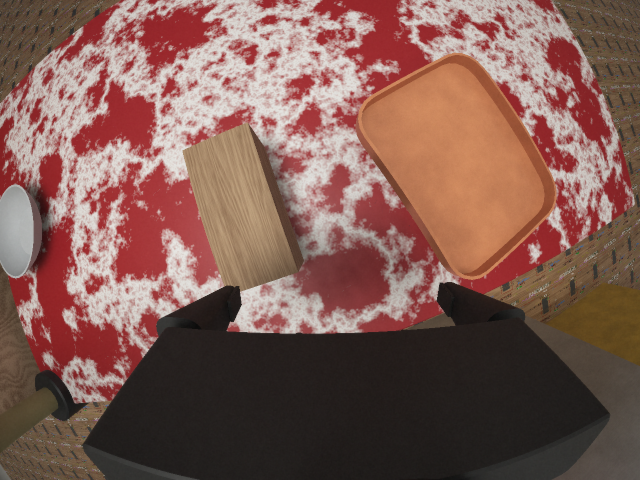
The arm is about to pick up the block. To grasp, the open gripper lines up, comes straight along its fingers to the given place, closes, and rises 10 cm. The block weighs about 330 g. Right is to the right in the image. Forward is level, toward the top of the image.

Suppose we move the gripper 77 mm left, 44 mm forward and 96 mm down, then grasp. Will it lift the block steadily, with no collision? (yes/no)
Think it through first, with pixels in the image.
Open fingertips: [185, 217] and [299, 214]
Their height above the table: 56 mm
Way in: clear.
The fingers overlap it by 23 mm from their tips.
Width at the pads: 65 mm
Once gripped, the pads press on it about 15° from head-on.
Weight: about 330 g
Center of mass: [247, 210]
The pads can hold that.
Answer: yes

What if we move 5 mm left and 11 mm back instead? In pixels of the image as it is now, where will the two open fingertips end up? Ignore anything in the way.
[232, 315] and [427, 312]

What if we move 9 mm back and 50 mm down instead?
[260, 291] and [409, 288]

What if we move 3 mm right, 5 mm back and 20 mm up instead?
[235, 316] and [458, 310]

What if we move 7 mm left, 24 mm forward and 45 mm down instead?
[247, 242] and [402, 241]

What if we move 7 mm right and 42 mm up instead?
[228, 321] and [491, 311]

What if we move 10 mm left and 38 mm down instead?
[241, 281] and [400, 280]

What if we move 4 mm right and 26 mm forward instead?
[247, 243] and [447, 241]
